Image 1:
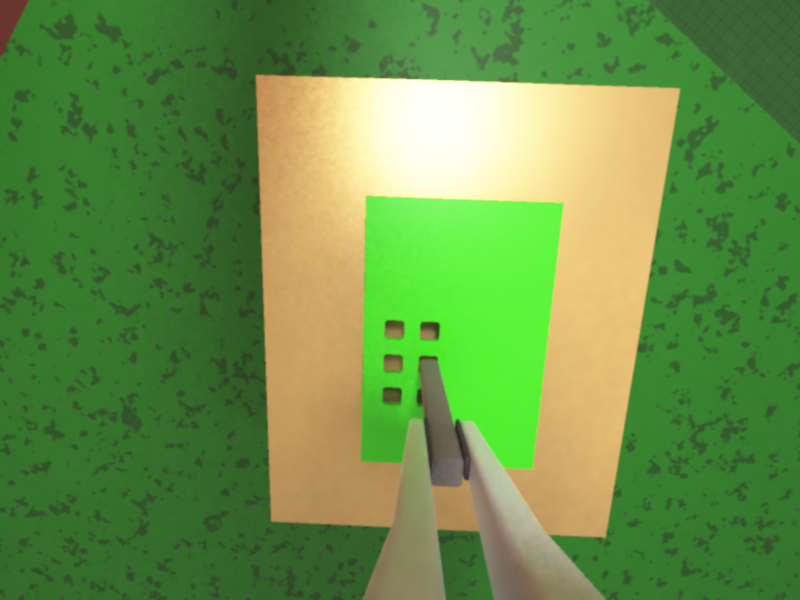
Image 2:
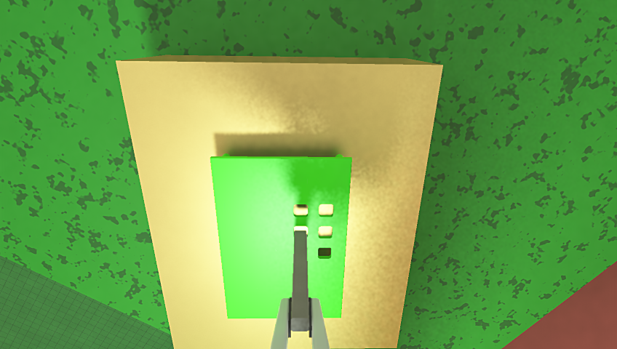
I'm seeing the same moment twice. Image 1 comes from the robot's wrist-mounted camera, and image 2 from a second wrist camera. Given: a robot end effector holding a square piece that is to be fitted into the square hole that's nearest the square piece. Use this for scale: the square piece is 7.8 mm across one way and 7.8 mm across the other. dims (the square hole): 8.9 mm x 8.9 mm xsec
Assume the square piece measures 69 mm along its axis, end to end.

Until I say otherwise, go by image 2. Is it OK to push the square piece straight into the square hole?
Yes. It's lined up and straight, so slide it straight in.
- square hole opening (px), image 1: (428, 365)
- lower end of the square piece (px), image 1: (428, 367)
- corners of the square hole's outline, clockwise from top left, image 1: (418, 355), (438, 356), (437, 374), (417, 374)
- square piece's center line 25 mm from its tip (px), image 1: (433, 392)
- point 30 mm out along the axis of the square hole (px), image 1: (433, 395)
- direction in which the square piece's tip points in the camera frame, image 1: [0.02, -0.17, 0.98]
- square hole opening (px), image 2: (300, 232)
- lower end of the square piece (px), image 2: (300, 235)
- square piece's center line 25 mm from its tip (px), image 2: (300, 260)
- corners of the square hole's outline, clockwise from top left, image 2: (293, 226), (307, 226), (307, 238), (293, 238)
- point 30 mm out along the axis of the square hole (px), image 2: (300, 262)
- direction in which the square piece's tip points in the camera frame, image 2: [-0.02, -0.39, 0.92]
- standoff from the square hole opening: 3.3 mm
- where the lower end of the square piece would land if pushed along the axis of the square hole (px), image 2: (300, 232)
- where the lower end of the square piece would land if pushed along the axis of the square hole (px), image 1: (428, 365)
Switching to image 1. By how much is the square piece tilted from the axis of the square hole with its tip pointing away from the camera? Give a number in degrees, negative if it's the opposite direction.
0
